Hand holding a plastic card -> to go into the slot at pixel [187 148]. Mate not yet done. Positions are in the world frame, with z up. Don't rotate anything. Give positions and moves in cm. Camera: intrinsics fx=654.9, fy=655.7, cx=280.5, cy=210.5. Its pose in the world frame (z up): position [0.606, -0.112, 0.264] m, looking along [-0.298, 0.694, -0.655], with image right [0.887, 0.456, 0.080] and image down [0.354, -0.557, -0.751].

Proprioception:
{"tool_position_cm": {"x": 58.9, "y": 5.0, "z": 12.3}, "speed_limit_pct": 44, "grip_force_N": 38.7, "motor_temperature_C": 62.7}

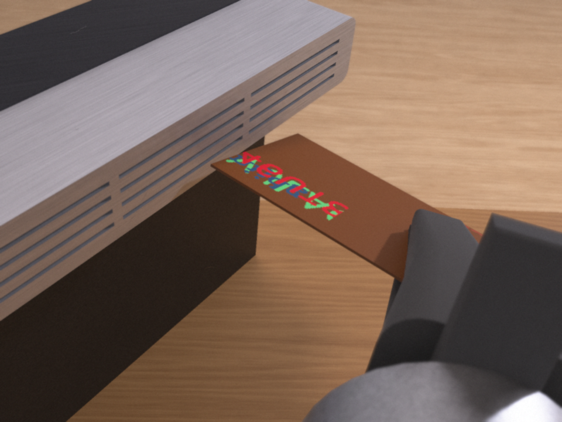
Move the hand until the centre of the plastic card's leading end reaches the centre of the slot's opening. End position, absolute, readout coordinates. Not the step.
{"x": 58.1, "y": 1.8, "z": 13.9}
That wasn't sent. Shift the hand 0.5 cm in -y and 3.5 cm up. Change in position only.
{"x": 0.0, "y": -0.5, "z": 3.5}
